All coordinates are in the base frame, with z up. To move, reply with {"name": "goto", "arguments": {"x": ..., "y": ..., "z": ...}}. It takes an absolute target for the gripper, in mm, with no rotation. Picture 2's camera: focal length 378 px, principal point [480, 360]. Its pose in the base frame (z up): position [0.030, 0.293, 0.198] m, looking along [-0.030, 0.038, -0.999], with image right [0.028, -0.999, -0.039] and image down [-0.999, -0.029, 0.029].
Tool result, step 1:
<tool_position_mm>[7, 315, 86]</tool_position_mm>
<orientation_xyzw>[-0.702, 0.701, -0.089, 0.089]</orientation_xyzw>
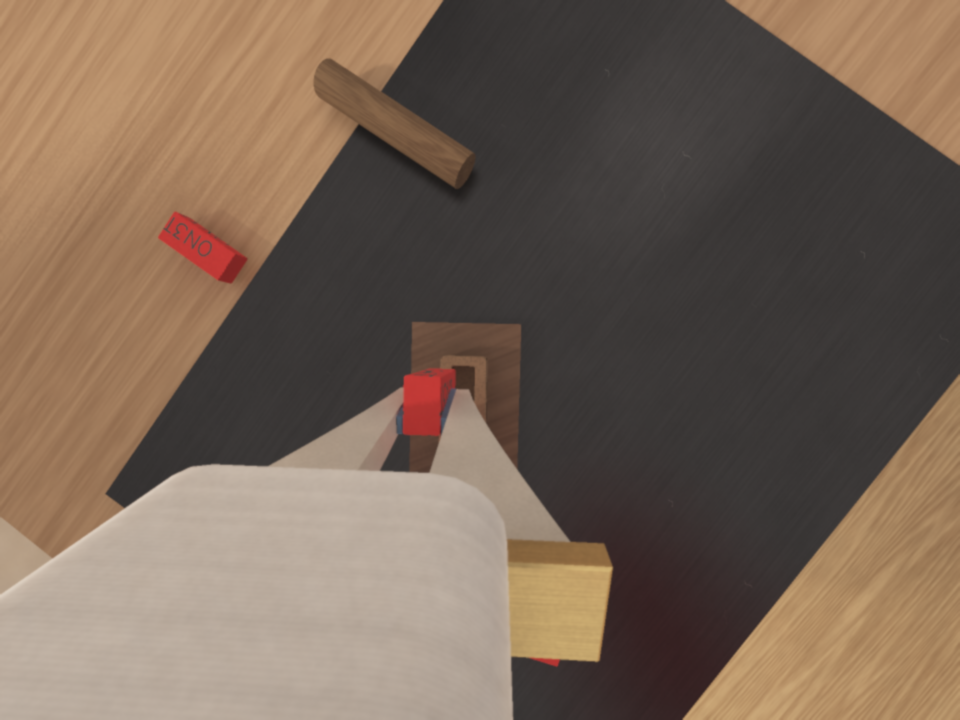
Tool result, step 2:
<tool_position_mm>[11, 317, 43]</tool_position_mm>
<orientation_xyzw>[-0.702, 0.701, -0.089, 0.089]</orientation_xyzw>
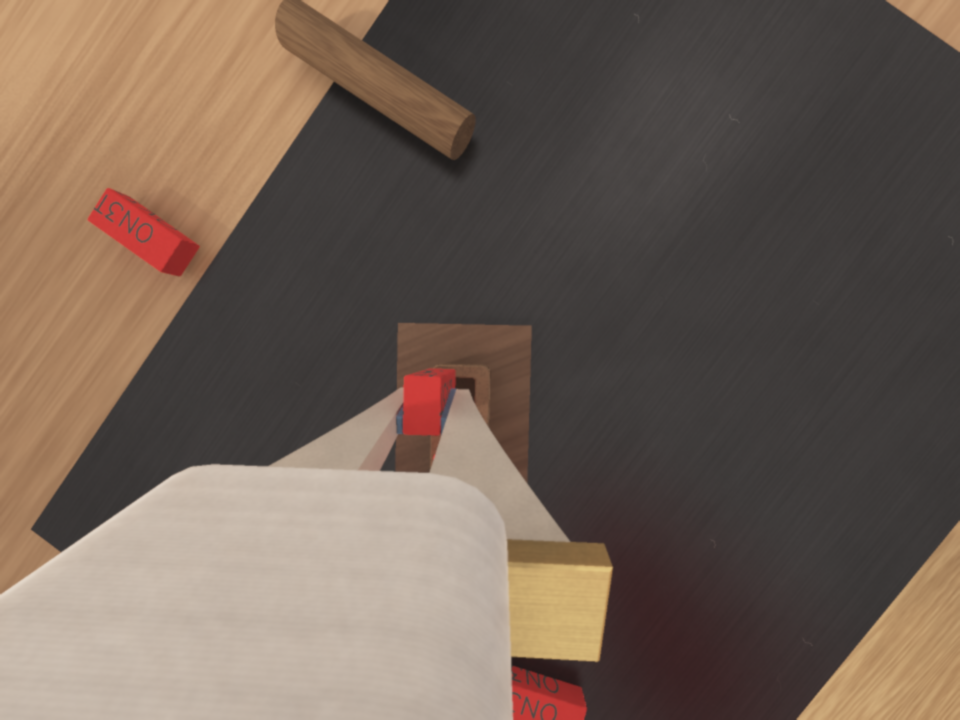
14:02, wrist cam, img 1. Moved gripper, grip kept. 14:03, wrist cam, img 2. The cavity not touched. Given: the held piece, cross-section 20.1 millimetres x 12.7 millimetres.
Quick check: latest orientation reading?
[-0.702, 0.701, -0.089, 0.089]
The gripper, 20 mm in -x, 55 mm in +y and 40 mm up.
{"name": "goto", "arguments": {"x": -9, "y": 372, "z": 83}}
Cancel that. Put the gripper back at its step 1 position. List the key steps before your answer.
Now at [11, 317, 43]
Move by [-4, -2, 43]
x: 11 - 4 = 7
y: 317 - 2 = 315
z: 43 + 43 = 86
=> {"name": "goto", "arguments": {"x": 7, "y": 315, "z": 86}}
